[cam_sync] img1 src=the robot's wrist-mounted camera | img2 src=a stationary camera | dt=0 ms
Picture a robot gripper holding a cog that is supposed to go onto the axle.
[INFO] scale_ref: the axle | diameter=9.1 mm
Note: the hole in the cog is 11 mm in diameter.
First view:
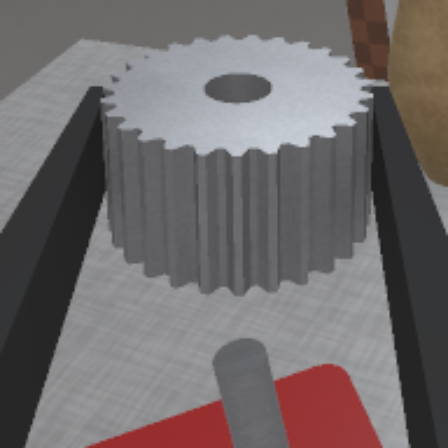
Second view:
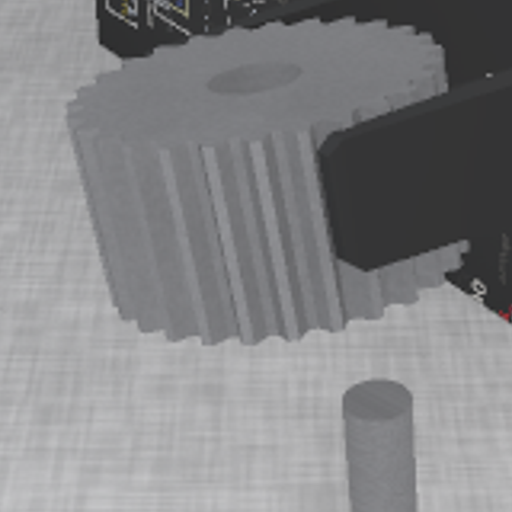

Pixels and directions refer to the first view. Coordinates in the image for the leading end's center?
[240, 213]
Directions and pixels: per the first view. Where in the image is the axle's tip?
[239, 357]
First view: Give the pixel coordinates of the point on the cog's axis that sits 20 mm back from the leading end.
[238, 104]
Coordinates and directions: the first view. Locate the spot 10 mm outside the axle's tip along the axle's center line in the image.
[227, 306]
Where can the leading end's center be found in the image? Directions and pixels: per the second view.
[290, 264]
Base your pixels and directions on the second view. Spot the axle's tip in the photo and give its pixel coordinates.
[377, 400]
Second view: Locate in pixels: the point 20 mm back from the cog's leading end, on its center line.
[259, 102]
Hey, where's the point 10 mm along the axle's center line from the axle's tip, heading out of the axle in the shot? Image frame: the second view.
[373, 335]
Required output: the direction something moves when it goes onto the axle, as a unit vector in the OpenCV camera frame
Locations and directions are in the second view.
[0.01, 0.74, 0.67]
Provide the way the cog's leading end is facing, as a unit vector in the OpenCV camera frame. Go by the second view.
[0.12, 0.83, 0.54]
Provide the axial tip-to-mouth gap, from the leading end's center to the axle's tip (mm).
21.3 mm
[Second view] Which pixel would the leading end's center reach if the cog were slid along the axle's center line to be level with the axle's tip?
[304, 407]
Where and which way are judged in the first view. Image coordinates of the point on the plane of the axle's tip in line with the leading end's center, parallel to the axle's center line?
[265, 319]
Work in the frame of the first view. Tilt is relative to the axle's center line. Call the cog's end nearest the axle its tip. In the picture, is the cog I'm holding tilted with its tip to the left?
Yes
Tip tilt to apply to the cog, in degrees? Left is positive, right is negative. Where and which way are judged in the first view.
-11°
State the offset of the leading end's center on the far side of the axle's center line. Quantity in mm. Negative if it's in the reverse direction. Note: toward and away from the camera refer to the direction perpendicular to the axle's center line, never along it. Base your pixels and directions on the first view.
+7.5
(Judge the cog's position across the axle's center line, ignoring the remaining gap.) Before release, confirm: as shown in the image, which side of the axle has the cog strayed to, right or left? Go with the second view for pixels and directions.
Left
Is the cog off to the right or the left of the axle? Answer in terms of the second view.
It's off to the left.
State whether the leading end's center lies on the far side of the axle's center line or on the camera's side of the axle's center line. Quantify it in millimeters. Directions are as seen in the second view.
Camera's side, 0.5 mm
